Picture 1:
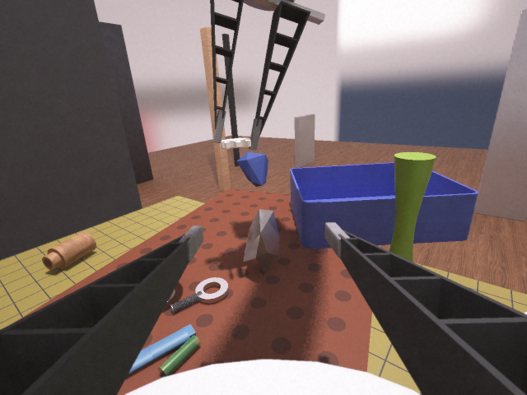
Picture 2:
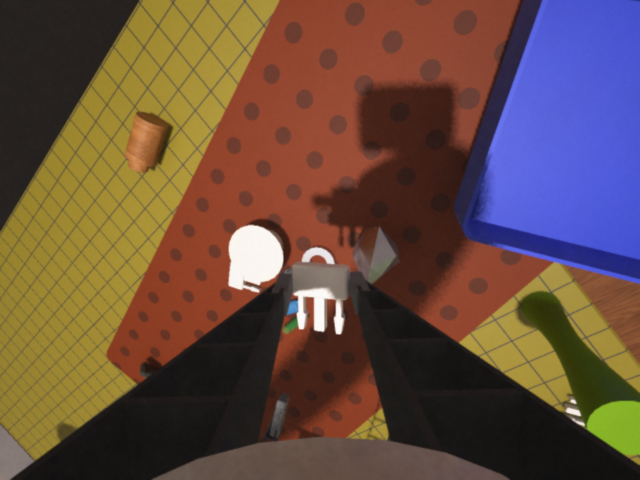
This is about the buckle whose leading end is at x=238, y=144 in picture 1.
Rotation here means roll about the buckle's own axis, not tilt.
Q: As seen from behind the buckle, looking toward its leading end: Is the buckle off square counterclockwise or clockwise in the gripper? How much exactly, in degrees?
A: 16.4° clockwise

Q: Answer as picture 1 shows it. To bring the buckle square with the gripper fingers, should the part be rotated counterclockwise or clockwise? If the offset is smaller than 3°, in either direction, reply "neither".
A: clockwise

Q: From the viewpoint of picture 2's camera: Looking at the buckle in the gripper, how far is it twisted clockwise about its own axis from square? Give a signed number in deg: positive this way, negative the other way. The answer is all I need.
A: 16.4

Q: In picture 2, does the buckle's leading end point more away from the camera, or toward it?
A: away
